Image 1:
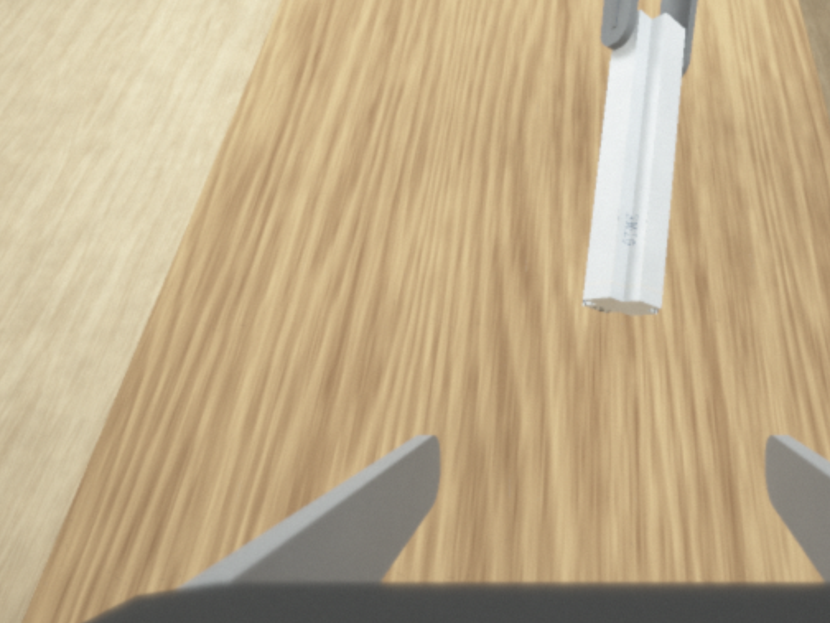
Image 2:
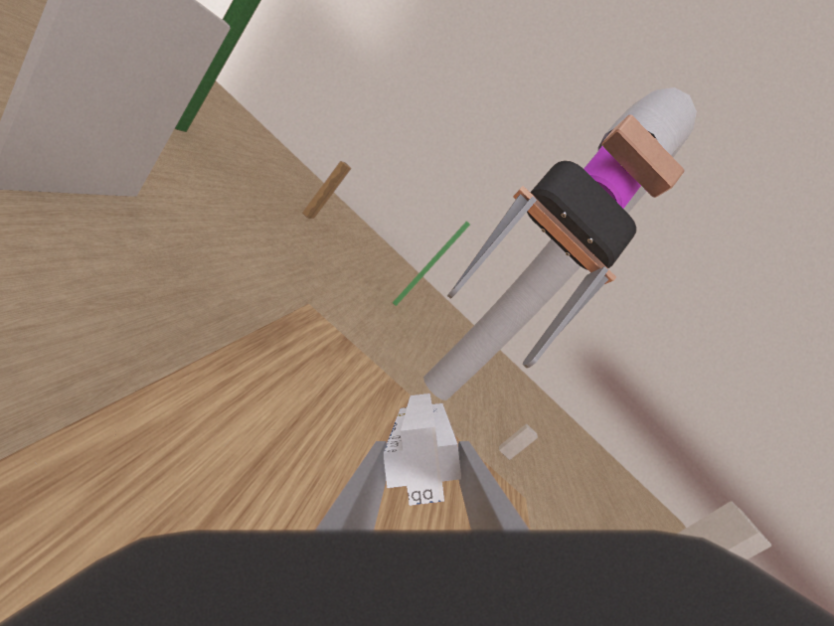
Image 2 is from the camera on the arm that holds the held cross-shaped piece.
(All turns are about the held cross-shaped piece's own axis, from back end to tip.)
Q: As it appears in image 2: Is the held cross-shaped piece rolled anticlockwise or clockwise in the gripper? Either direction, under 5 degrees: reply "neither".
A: anticlockwise
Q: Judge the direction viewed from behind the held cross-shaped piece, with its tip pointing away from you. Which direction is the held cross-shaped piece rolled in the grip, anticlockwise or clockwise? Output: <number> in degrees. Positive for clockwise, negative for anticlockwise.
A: -6.7
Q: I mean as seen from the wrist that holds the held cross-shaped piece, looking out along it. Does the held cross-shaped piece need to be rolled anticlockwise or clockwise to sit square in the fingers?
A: clockwise
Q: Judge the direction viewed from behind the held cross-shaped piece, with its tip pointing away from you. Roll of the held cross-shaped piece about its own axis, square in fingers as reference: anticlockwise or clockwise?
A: anticlockwise
